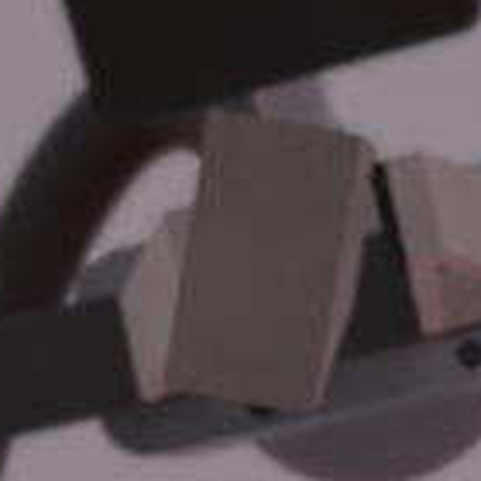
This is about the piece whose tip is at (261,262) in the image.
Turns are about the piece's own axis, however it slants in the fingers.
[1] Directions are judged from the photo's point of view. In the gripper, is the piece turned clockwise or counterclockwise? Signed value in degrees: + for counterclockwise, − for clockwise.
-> -23
